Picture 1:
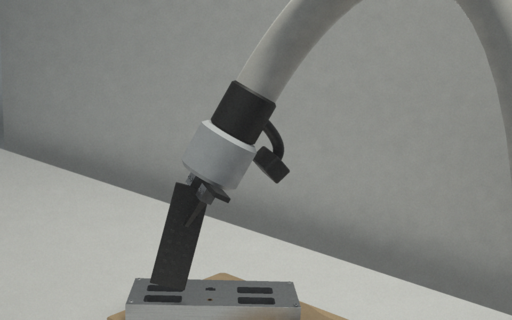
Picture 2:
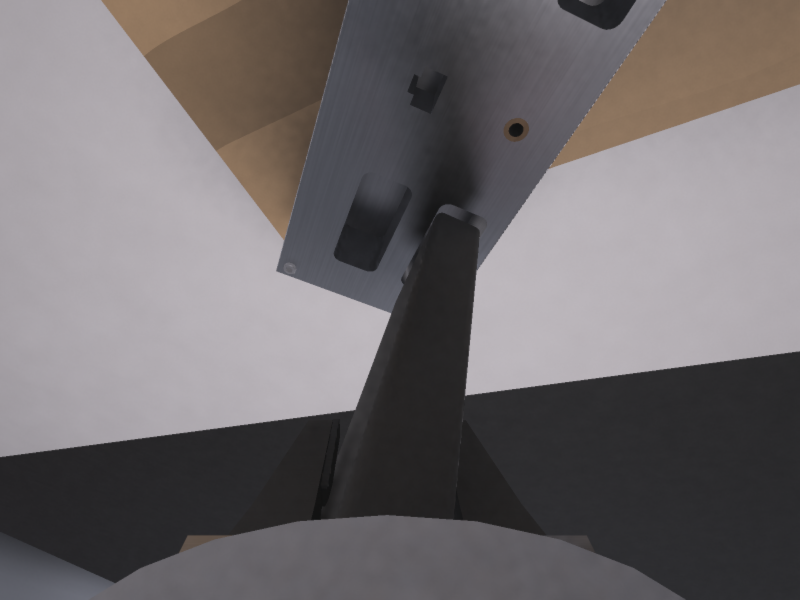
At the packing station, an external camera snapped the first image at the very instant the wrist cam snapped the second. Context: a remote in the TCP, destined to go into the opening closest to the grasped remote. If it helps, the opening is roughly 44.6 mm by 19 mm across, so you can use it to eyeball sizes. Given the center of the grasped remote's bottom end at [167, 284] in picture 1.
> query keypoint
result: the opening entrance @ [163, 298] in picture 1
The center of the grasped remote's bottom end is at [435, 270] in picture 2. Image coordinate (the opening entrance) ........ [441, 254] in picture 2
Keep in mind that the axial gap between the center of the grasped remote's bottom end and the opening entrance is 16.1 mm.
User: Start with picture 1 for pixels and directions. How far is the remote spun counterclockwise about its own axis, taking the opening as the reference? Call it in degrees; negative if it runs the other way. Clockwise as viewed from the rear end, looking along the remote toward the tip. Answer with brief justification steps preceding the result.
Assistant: Across its tip, its midline runs from [150, 280] to [184, 288]
Matched to the opening, that would run from [150, 280] to [184, 289]
So it's rolled about 2° counterclockwise
Answer: 2
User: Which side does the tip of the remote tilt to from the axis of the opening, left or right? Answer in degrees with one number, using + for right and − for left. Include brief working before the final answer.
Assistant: Tip at [167, 284]
50 mm back along its center line: [178, 244]
If it were straight, that would be at [168, 244]
The difference has a component of 9.8 px right
At about 0.86 px/mm, that's 9.8 / 0.86 = 11.4 mm
Its rear end leans asin(11.4 / 50) = 13° that way, so its tip points left
Answer: -13
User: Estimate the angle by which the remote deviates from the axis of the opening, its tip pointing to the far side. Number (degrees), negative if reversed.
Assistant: -7
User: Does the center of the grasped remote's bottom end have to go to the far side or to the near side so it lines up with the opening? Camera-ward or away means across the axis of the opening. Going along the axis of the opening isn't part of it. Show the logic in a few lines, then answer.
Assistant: Picture 1: tip at [167, 284], opening at [163, 298]
Picture 2: tip at [435, 270], opening at [441, 254]
Let g be the gap along the axis, d the offset away from picture 1's camera, and s the offset to the right in picture 1
s ≈ 4.9 mm
In picture 1 it looks 15.8 mm out along the axis: 0.91 g + 0.42 d = 15.8
In picture 2 it looks -1.5 mm across the axis (right is positive): -0.97 d + 0.26 s = -1.5
Solving: g = 16.0 mm, d = 2.9 mm
Answer: near side
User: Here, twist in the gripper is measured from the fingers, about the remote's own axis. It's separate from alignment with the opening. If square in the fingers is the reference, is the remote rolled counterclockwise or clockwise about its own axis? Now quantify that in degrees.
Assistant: 21° clockwise
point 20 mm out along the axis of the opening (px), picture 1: [163, 282]
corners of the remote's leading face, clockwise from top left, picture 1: [150, 279], [184, 286], [184, 290], [149, 282]
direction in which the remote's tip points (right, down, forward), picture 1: [-0.26, 0.97, 0.03]
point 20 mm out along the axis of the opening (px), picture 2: [437, 288]
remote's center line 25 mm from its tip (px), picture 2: [426, 304]
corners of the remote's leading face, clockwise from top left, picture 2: [438, 210], [482, 229], [432, 322], [393, 305]
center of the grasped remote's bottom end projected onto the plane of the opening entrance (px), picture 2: [438, 242]
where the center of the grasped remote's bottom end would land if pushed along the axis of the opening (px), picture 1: [167, 297]
